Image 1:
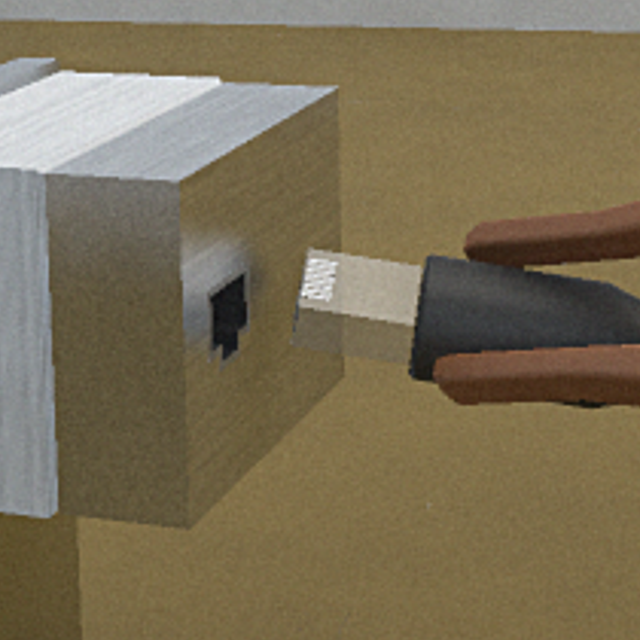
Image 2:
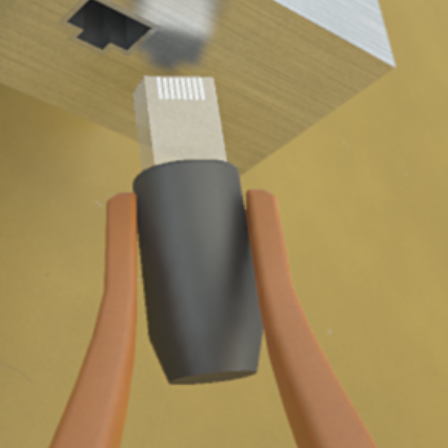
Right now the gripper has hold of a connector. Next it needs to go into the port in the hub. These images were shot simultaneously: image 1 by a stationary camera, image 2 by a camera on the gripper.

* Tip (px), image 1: (299, 296)
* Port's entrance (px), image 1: (228, 310)
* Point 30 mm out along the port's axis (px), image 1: (469, 331)
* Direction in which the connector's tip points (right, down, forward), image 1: [-0.98, -0.15, 0.12]
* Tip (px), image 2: (172, 84)
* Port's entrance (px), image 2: (109, 24)
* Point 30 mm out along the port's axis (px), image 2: (107, 189)
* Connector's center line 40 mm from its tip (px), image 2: (208, 347)
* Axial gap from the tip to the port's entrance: 4 mm
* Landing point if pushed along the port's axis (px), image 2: (171, 63)
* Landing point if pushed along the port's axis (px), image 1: (267, 294)
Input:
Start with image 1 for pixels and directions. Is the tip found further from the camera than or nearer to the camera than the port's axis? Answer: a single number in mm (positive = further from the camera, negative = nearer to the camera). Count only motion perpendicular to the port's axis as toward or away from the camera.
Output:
+14
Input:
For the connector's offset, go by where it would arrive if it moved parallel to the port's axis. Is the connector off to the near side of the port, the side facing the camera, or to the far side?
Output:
far
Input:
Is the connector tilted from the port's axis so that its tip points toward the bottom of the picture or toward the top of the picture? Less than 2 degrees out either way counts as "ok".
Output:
Up
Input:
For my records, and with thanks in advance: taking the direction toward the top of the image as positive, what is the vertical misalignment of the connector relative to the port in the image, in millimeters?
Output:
+2 mm
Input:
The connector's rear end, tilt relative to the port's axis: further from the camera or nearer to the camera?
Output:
Further
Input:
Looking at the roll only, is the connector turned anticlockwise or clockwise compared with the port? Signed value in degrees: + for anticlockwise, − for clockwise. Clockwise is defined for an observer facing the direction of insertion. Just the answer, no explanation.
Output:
+22
